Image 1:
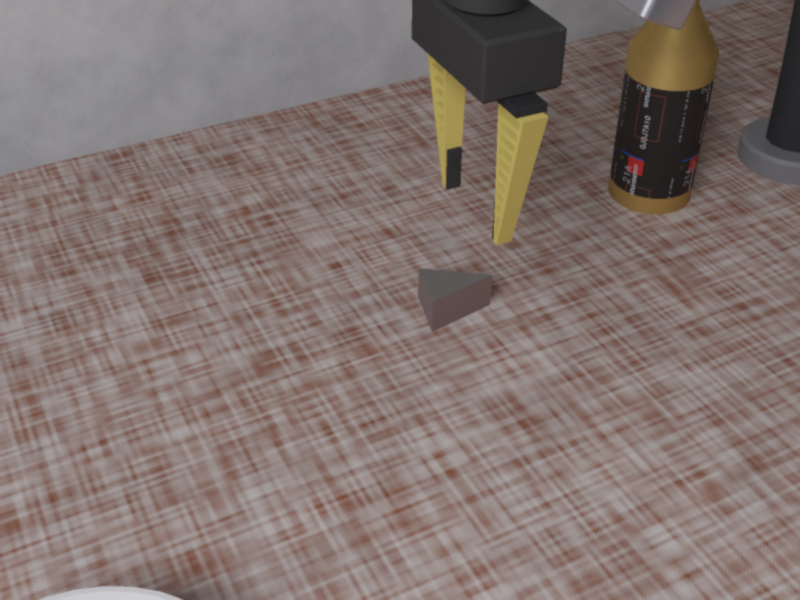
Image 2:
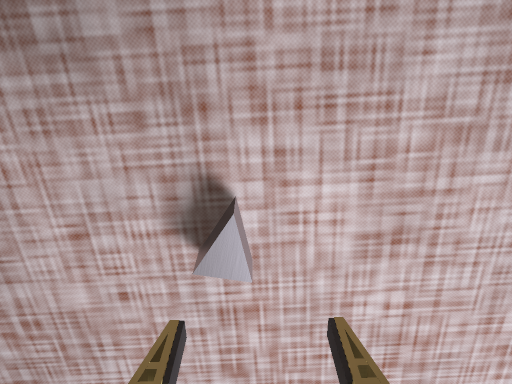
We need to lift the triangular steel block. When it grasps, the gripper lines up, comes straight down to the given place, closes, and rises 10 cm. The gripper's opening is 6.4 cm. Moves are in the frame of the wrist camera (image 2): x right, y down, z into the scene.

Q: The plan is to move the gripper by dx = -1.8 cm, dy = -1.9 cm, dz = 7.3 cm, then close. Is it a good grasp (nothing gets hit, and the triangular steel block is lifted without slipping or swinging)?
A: Yes

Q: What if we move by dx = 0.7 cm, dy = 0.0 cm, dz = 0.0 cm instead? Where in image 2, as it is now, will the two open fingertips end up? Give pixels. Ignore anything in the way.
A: (201, 328) and (342, 326)

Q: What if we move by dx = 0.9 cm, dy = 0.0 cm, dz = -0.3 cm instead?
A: (204, 331) and (349, 329)

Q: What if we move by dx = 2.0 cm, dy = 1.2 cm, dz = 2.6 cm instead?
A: (233, 331) and (353, 329)

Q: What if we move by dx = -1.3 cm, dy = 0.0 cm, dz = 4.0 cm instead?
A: (178, 299) and (290, 298)

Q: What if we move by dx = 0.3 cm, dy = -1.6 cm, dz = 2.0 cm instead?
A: (200, 281) and (325, 279)

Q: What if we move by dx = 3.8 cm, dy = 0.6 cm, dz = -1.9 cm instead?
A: (272, 365) and (434, 362)
